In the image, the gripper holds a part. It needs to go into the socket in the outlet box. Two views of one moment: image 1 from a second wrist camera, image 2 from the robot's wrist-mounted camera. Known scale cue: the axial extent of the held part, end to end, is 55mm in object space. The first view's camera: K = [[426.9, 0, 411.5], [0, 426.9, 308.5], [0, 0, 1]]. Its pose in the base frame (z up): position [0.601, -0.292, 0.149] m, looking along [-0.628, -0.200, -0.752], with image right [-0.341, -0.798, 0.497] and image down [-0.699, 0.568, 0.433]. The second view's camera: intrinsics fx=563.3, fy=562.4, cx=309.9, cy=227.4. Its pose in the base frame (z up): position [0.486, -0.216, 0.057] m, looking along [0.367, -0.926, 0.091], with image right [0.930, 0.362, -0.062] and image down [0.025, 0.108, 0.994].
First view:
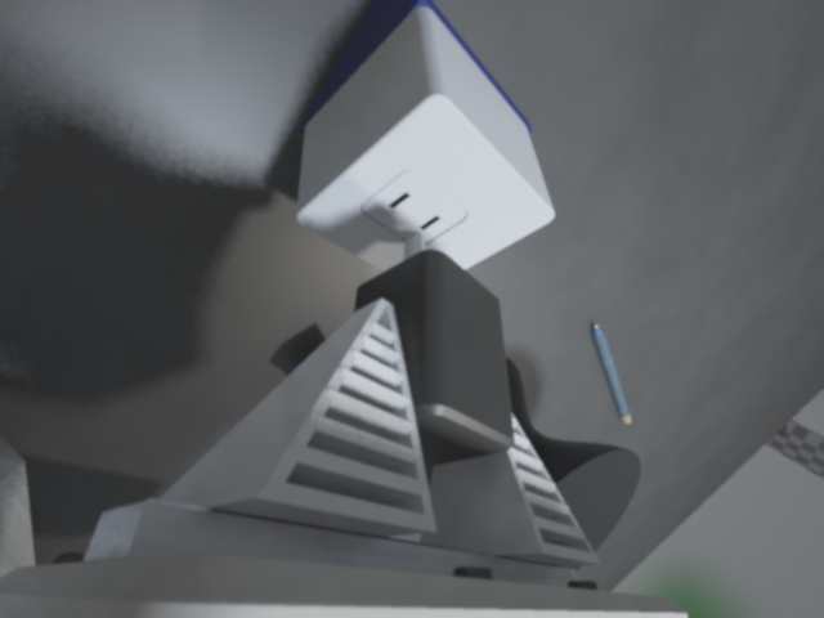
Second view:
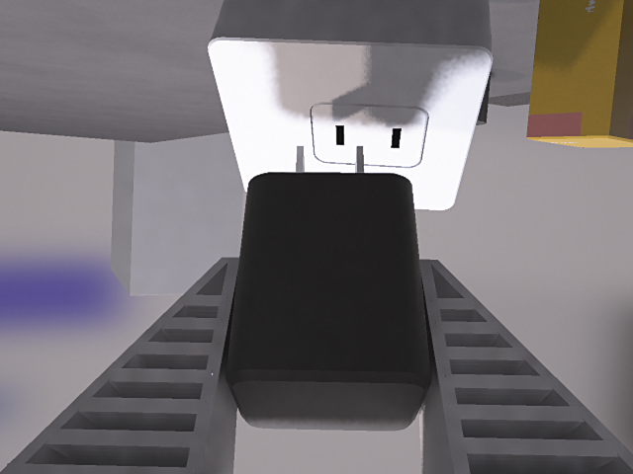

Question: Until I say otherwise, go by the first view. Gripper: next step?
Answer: Tilt the part's tail end 5 degrees to the right and 3 degrees away from the viewer, pivoting on its tip. Shift the part 2.8 mm to the left and 7.7 mm toward the viewer. Then slide it straight in.
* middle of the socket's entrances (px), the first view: (415, 212)
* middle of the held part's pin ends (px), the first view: (429, 249)
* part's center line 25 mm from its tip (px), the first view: (428, 323)
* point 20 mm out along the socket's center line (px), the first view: (420, 269)
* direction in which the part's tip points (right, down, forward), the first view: [0.03, -0.82, 0.57]
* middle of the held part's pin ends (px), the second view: (330, 154)
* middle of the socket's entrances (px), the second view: (367, 137)
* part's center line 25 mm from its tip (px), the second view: (329, 251)
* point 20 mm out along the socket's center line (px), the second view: (361, 209)
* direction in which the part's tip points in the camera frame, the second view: [0.03, -0.82, 0.57]
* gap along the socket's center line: 7.7 mm
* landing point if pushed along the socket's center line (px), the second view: (333, 128)
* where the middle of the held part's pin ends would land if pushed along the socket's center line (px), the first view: (426, 229)

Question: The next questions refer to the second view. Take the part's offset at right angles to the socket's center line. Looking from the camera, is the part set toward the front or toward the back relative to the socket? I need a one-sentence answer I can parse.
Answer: It is set toward the front.

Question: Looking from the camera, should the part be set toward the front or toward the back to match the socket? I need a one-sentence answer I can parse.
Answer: It should be set toward the back.

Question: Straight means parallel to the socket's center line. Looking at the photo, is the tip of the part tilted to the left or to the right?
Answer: To the left.

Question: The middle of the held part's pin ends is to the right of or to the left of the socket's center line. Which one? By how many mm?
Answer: 8.0 mm left

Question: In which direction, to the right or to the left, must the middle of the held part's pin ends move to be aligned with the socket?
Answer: right
